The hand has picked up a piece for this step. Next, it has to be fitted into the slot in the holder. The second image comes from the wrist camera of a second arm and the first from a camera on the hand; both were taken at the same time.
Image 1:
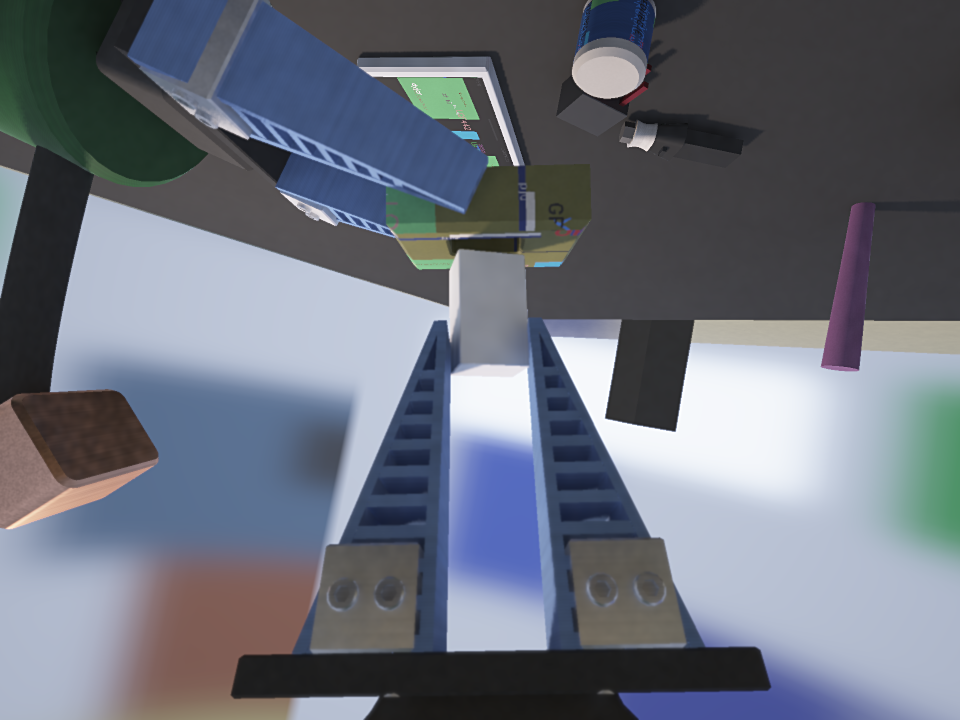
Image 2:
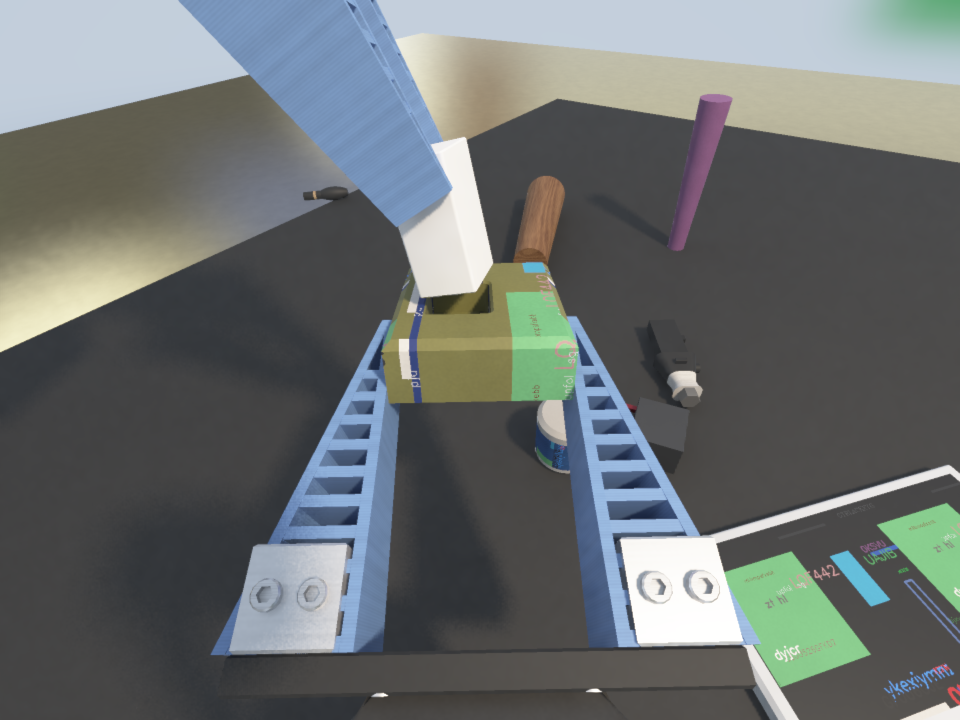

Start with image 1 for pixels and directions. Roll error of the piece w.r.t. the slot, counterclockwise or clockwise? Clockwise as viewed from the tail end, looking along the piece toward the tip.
Clockwise
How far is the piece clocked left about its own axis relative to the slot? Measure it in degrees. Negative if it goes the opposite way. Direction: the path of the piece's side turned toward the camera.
-15
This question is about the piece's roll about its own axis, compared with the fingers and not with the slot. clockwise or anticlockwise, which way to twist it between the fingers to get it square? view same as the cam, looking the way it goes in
anticlockwise
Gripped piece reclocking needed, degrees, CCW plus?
+15°
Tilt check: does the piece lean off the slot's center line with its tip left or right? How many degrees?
1° left
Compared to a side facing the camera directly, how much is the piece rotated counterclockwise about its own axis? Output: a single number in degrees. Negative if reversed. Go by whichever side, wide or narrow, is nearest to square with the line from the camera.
-15
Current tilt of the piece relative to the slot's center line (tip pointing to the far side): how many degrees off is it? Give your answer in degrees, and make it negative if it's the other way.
+12
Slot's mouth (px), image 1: (485, 247)
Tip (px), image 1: (485, 263)
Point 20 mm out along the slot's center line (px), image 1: (486, 317)
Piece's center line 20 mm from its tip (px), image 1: (487, 330)
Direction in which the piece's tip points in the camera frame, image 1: [-0.02, -0.97, 0.24]
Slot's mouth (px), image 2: (458, 296)
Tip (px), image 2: (458, 280)
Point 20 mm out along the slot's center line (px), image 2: (455, 219)
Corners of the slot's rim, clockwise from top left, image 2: (430, 282), (489, 281), (491, 312), (424, 313)
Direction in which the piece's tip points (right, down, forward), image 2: [0.22, 0.84, 0.50]
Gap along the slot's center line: 4 mm
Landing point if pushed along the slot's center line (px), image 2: (459, 296)
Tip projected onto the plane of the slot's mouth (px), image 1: (485, 247)
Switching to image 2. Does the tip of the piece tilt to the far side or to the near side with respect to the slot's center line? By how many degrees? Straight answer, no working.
1° to the near side
